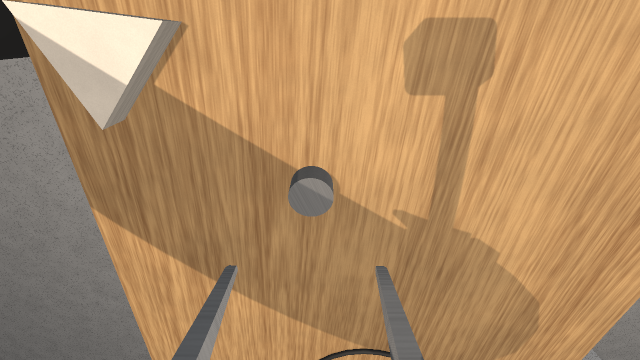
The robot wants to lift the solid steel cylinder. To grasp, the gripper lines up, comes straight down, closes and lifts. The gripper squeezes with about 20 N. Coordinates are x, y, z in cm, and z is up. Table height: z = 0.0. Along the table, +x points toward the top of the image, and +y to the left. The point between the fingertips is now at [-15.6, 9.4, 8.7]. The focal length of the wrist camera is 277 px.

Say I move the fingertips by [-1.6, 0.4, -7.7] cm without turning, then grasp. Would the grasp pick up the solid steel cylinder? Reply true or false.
false

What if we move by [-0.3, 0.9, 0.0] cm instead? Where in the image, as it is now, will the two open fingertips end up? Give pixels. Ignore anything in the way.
[222, 271] and [358, 272]

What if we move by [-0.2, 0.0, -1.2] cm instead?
[243, 254] and [371, 254]
